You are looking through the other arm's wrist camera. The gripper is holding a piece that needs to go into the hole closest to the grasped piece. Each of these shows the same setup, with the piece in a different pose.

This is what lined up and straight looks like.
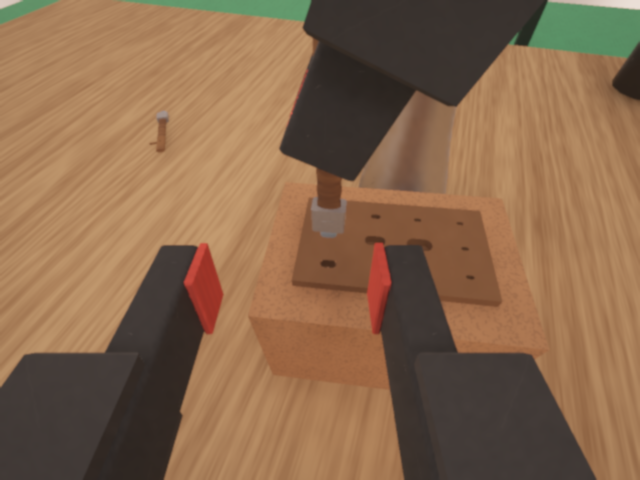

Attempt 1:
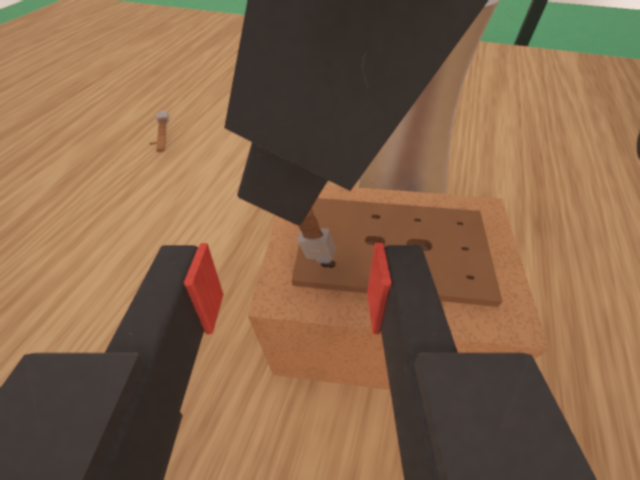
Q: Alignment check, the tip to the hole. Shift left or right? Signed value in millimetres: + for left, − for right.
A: -1.6
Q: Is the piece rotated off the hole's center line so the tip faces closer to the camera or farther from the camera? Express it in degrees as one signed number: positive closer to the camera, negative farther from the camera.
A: 3.1
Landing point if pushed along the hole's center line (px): x=324, y=266
